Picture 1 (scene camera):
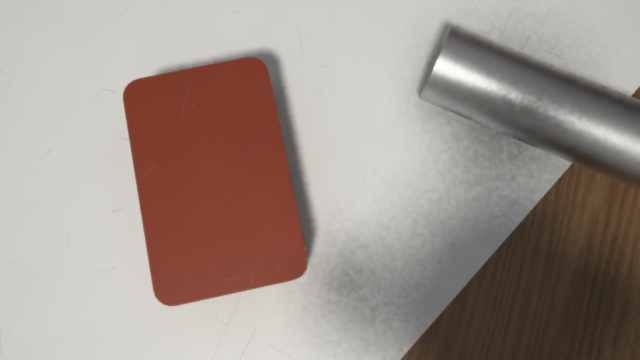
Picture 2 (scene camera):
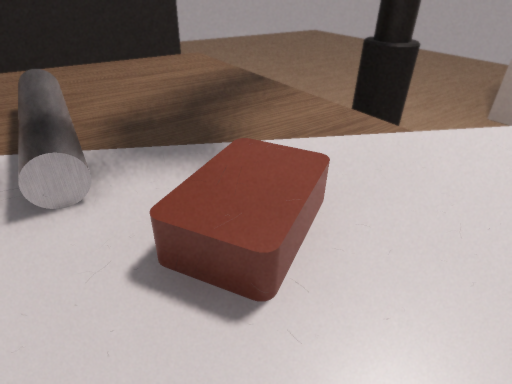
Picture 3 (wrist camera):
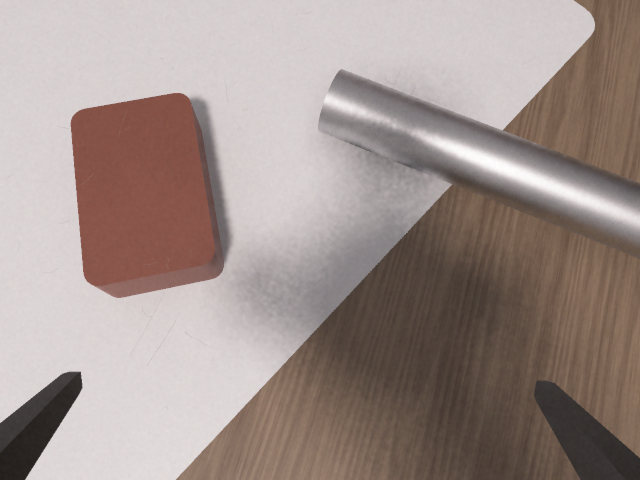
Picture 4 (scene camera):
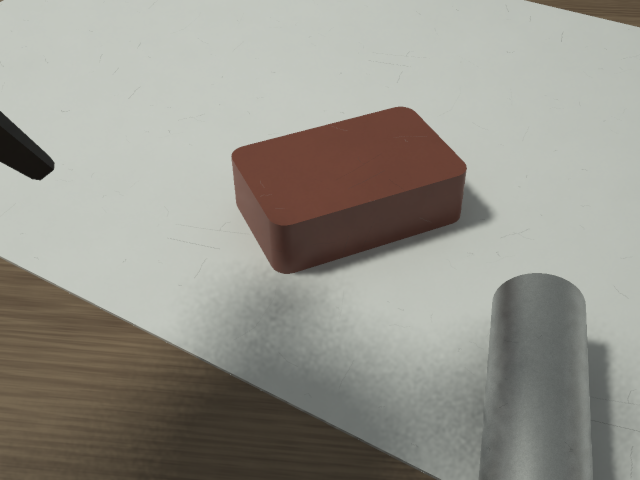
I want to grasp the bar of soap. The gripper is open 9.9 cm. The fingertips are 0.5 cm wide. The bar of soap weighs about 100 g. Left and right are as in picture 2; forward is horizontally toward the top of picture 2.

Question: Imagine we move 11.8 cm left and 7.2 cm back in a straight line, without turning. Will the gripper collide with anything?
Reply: No.
